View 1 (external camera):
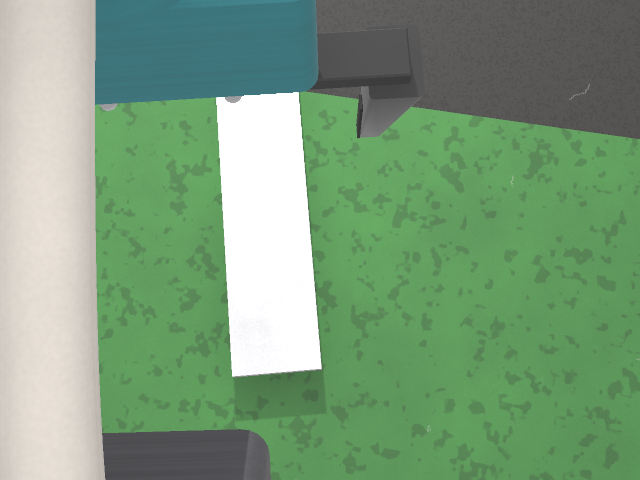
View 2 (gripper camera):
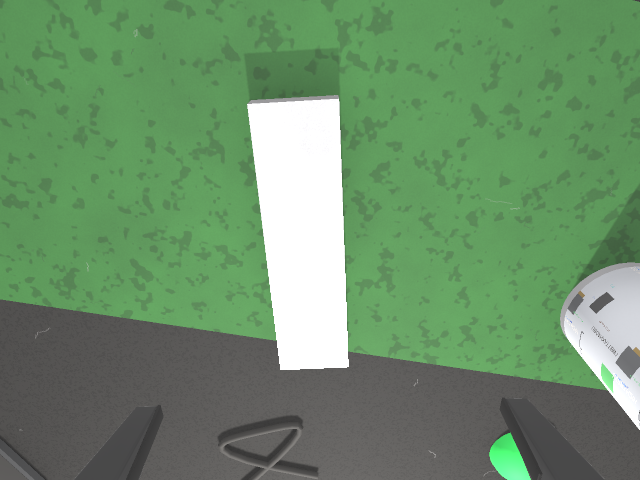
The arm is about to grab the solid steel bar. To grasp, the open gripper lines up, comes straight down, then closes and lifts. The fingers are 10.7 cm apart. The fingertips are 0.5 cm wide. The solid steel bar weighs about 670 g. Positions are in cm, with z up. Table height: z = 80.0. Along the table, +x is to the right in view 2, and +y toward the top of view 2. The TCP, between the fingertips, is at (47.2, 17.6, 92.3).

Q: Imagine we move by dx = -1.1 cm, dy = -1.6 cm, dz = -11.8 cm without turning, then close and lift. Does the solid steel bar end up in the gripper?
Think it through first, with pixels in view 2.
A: Open fingertips: (213, 269) and (399, 264)
Their height above the table: 0.5 cm
Way in: clear.
The fingers overlap it by 0.7 cm from their tips.
Width at the pads: 4.3 cm
Once gripped, the pads press on it head-on.
Weight: about 670 g
Center of mass: (305, 249), 1.2 cm horizontally from the middle of where it's gripped
The pads can hold that.
Answer: Yes

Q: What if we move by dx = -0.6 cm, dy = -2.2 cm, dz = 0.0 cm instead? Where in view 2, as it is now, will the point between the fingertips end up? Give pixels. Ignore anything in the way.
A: (313, 453)

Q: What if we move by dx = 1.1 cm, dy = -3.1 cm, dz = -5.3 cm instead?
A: (351, 365)

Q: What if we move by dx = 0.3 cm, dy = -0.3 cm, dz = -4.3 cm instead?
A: (336, 330)

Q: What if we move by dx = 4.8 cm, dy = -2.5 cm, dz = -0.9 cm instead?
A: (462, 439)

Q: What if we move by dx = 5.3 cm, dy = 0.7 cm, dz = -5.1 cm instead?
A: (454, 298)

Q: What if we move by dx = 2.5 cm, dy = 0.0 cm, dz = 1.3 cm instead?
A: (417, 441)

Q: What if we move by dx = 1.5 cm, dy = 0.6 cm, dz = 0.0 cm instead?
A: (377, 392)

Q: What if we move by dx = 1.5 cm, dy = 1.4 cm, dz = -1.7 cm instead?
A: (375, 338)
